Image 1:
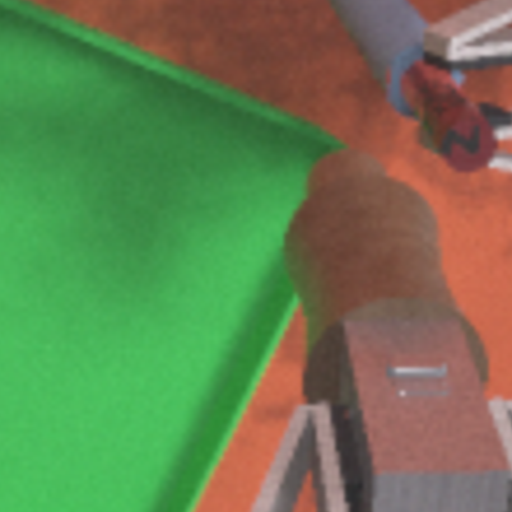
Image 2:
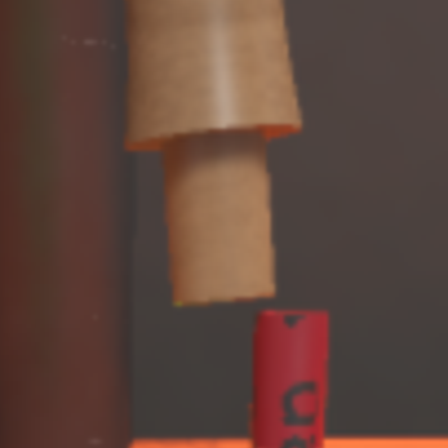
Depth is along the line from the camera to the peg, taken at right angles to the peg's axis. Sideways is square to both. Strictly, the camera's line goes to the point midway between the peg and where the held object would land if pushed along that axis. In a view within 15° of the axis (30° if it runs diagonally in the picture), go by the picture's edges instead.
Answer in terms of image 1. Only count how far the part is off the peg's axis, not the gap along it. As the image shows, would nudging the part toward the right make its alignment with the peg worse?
No

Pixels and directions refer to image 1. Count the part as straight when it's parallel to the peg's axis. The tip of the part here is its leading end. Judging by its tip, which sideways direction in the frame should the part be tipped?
Left

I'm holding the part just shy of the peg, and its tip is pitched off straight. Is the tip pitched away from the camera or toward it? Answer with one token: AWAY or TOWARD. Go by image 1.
TOWARD

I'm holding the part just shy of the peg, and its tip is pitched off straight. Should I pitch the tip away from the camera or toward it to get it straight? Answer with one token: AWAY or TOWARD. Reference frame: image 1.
AWAY

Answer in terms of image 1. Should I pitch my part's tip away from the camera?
Yes.
